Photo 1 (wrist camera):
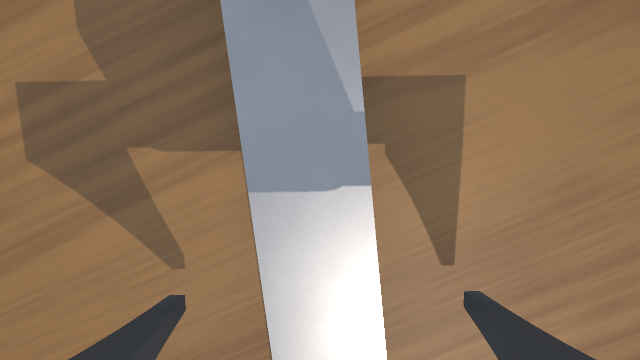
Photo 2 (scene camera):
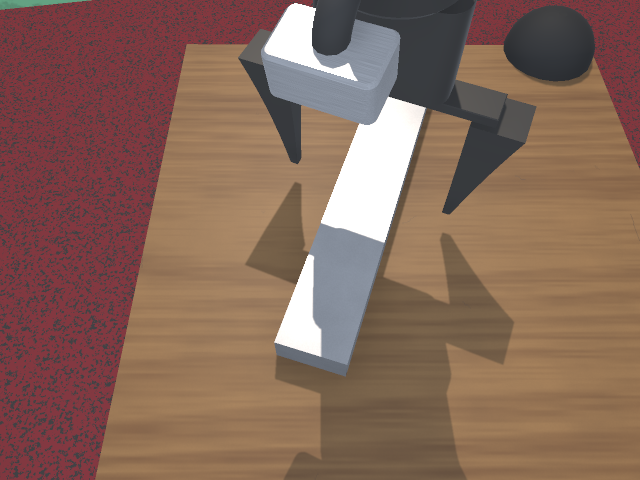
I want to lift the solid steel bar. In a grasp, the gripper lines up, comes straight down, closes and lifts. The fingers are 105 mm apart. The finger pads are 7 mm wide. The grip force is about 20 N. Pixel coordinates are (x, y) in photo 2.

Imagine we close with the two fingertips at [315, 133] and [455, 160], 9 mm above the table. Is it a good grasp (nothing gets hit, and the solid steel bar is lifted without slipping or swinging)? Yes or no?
No
